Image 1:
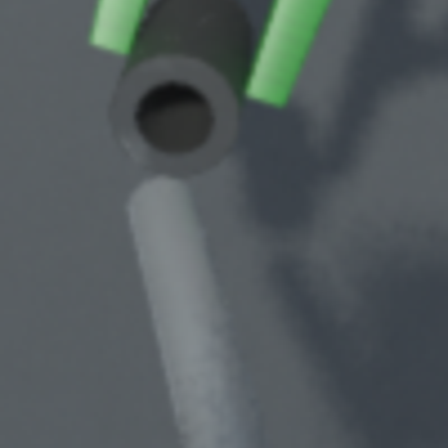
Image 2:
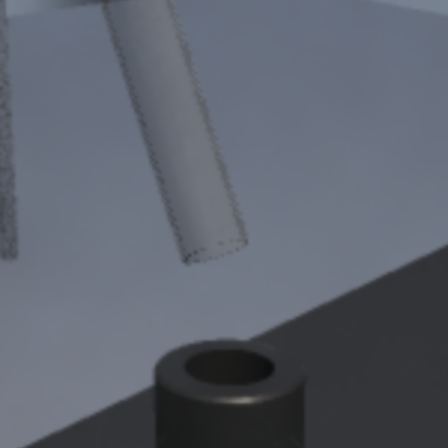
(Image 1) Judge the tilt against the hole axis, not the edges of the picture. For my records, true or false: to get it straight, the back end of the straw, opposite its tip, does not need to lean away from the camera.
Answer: True
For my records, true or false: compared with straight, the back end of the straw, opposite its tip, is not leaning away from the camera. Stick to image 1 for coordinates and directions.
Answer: False
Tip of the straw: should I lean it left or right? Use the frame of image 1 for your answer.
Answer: Right.
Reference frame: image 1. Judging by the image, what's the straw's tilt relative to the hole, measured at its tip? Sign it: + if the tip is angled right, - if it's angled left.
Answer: -17°
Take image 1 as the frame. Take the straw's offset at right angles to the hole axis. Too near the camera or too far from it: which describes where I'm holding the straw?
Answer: Too far from it.
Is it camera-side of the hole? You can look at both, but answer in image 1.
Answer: No.
